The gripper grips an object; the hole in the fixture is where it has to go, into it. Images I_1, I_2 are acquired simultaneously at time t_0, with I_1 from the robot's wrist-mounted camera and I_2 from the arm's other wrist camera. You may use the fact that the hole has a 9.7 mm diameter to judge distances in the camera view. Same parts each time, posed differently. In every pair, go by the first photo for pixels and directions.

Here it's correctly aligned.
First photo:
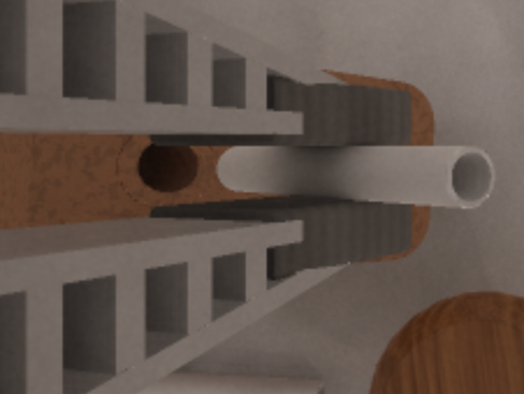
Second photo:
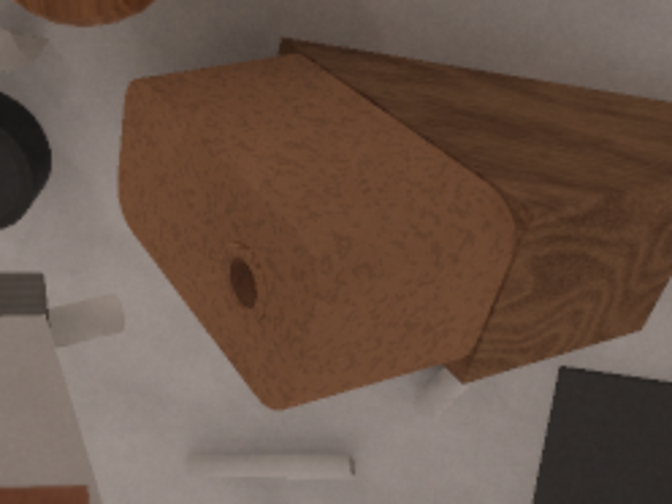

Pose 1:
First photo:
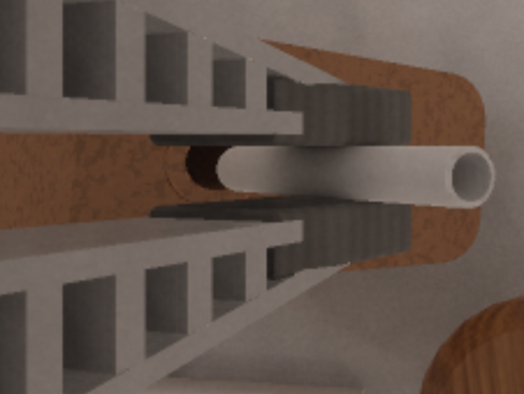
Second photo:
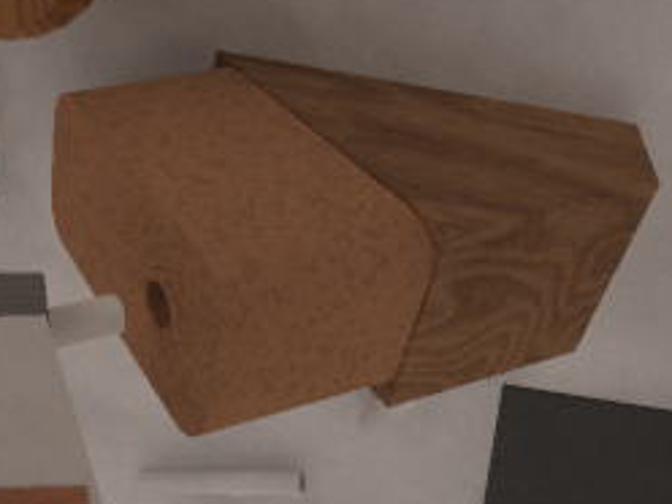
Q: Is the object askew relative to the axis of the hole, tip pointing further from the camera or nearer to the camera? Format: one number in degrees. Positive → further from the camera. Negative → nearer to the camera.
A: 0
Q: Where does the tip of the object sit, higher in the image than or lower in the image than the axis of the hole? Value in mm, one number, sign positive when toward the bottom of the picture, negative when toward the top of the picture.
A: 1
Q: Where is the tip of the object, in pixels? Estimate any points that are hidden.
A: (241, 168)
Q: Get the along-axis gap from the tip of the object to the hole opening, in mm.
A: 9

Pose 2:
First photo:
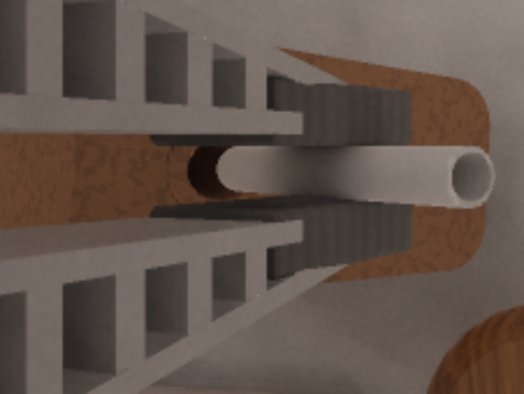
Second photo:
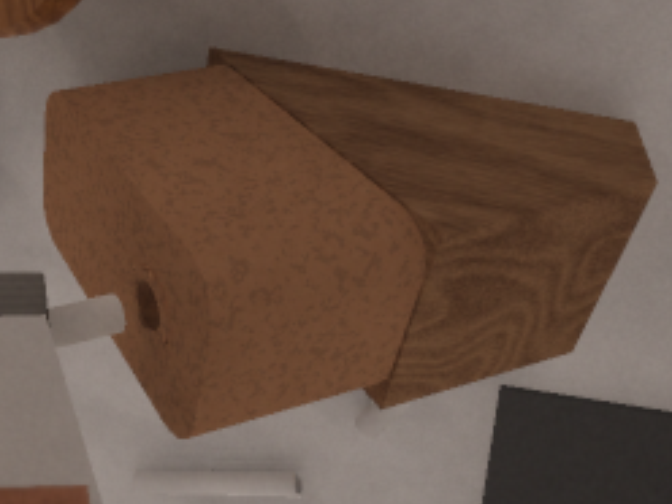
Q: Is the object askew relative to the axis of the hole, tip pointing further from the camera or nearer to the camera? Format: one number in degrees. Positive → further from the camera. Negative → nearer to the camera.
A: 0
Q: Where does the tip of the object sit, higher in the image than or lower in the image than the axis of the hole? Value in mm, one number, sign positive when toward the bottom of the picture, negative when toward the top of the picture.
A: 0
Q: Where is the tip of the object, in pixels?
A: (241, 168)
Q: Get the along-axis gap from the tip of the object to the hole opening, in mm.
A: 6

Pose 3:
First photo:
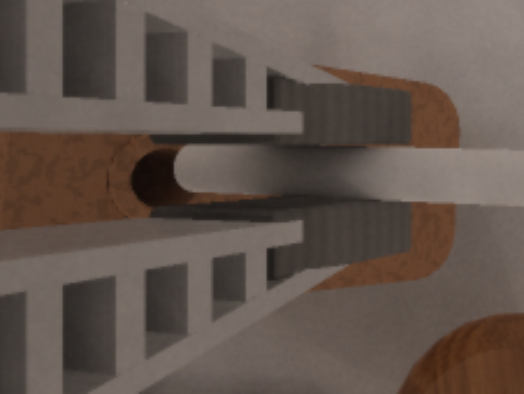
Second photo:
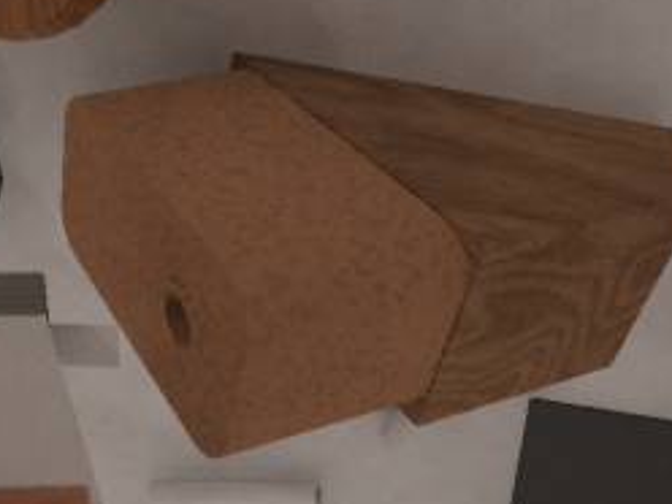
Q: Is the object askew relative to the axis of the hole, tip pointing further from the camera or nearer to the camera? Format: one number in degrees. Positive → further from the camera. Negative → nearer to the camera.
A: -21
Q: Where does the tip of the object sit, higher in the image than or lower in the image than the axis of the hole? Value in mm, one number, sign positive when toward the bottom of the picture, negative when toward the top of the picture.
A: -2
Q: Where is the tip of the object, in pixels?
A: (196, 167)
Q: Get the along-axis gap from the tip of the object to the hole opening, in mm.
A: 12
